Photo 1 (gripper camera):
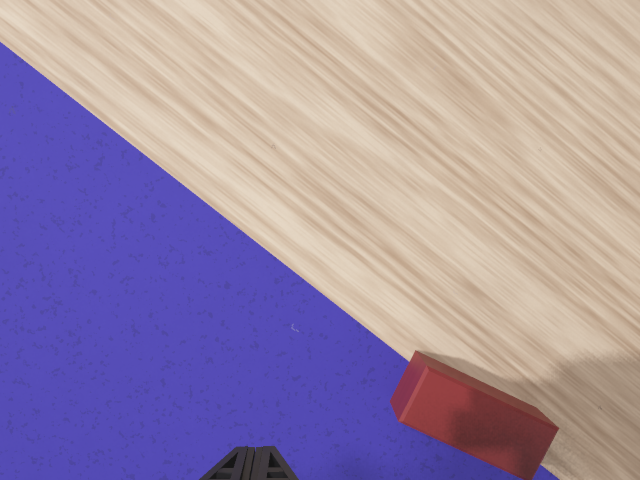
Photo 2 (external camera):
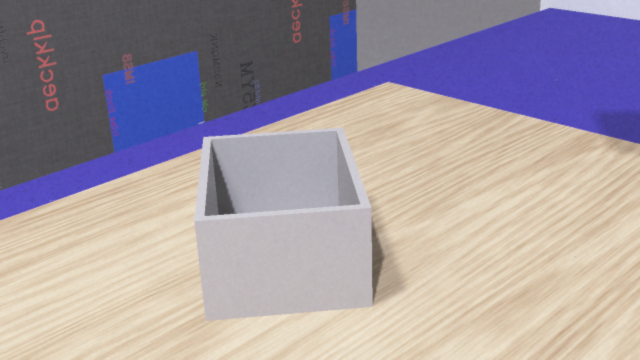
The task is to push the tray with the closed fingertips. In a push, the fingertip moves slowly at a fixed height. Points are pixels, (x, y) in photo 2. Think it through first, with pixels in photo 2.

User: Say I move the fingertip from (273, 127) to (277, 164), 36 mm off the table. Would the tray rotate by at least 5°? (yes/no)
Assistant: Center of mass: (281, 224)
Looking along the push, its line passes 1 mm left of the center of mass.
That leaves almost no lever to turn it.
Answer: no
